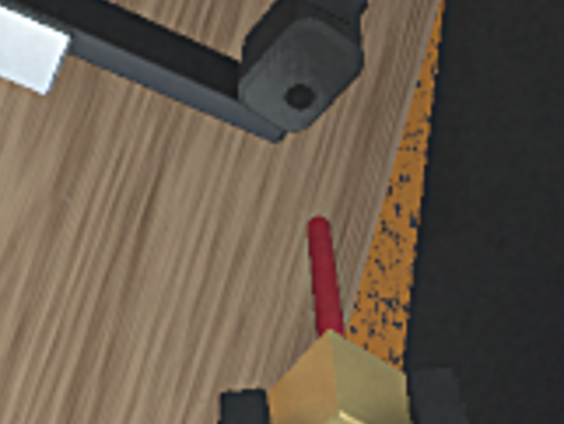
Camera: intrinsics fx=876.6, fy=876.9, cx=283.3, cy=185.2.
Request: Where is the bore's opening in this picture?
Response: (300, 98)
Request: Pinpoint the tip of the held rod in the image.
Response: (318, 226)
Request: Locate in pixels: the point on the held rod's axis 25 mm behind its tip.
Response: (326, 295)
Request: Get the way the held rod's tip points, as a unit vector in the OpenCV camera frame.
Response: [-0.03, -0.50, 0.87]
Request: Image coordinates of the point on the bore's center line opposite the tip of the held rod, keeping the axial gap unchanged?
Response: (299, 172)
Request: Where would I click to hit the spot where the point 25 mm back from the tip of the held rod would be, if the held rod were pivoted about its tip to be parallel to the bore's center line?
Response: (320, 310)
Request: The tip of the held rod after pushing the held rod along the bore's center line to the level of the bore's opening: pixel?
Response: (316, 149)
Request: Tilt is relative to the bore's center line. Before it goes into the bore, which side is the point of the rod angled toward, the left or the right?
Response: It's angled toward the left.
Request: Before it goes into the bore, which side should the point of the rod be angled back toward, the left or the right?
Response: It should be angled back toward the right.
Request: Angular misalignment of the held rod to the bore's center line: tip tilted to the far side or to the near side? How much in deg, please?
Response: 9° to the far side
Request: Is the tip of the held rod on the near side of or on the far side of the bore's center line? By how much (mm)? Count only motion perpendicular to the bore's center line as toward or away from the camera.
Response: 14.9 mm to the far side
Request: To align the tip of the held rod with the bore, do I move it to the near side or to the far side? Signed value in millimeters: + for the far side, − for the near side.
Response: -14.9
